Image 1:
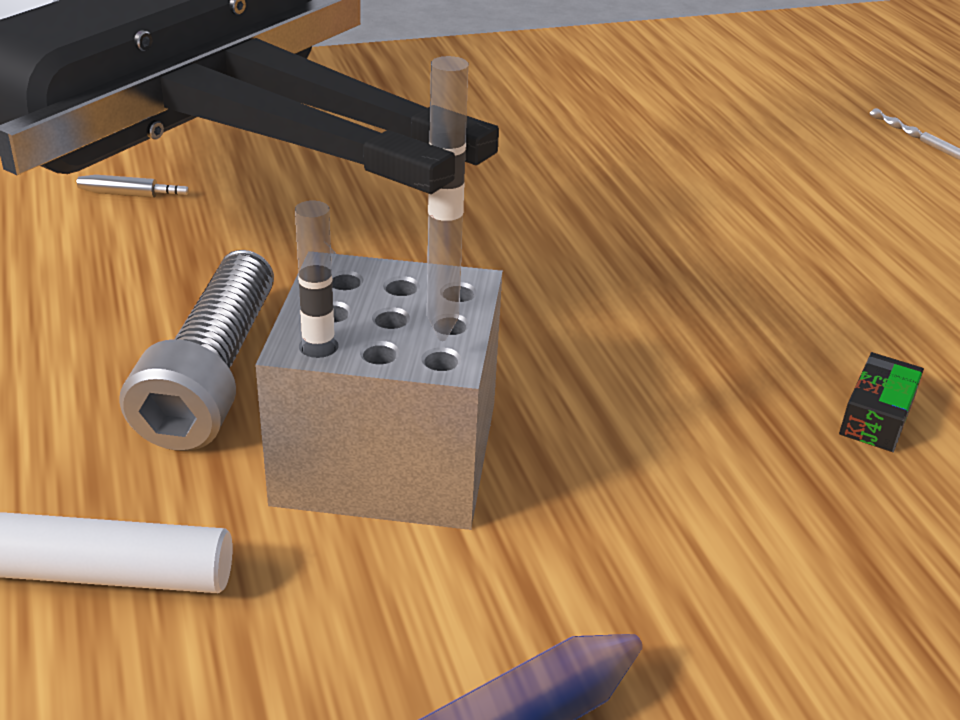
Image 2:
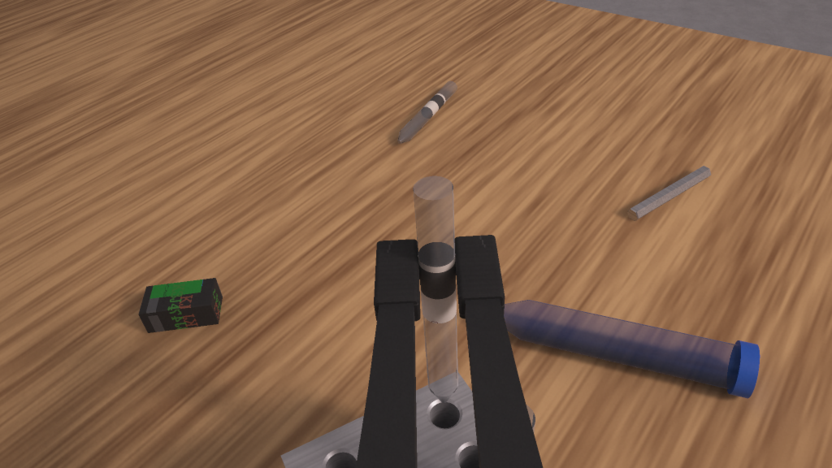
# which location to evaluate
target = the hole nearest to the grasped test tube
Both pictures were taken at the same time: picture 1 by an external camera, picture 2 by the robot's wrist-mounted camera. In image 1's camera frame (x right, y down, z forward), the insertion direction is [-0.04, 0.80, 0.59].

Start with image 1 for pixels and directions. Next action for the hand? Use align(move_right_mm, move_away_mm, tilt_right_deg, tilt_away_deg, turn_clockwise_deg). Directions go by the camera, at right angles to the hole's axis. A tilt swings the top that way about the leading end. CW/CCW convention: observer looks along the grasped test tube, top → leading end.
align(-0.1, 0.1, 0, 0, 0)
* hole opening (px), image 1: [441, 359]
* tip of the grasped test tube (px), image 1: [442, 338]
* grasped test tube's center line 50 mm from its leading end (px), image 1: [446, 169]
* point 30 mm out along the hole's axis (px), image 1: [443, 264]
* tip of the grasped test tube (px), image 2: [443, 399]
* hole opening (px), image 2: [444, 413]
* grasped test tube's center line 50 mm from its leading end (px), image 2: [437, 277]
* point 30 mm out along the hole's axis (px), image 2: [441, 349]
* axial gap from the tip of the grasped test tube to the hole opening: 6.7 mm
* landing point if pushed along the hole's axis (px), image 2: [444, 413]
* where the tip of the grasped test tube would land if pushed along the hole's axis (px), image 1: [441, 359]
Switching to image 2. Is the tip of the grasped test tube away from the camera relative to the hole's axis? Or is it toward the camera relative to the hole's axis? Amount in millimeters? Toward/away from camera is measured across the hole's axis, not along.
away, 0.1 mm
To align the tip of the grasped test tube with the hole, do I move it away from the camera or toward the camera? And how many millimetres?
toward, 0.1 mm
